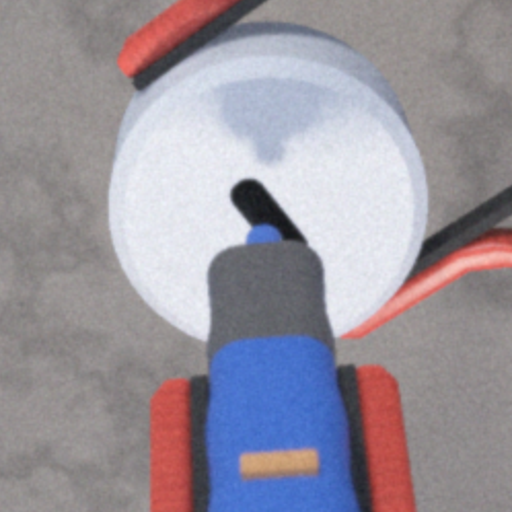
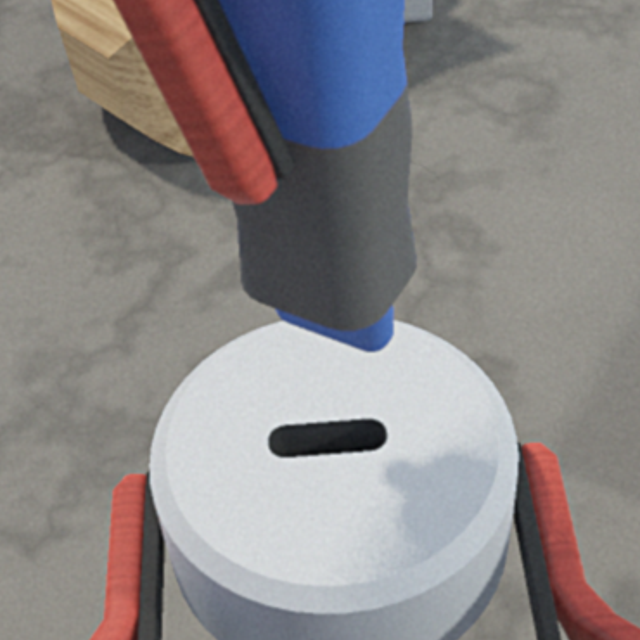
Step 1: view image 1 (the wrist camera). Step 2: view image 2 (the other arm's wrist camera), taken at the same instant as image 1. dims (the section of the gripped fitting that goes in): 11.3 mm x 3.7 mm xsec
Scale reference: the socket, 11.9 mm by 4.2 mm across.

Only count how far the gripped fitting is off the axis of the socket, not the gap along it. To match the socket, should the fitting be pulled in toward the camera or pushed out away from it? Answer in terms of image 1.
Pushed out
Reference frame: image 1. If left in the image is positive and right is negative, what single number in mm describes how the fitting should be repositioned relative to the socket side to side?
-0.9 mm
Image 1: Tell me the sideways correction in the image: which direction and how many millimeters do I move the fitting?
Right, 0.9 mm
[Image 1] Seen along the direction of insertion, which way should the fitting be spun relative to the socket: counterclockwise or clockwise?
It should be spun counterclockwise.
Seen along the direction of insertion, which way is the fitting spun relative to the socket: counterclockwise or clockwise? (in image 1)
It's spun clockwise.
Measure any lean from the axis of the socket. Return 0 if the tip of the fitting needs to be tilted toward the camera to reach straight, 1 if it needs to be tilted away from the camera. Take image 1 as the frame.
1
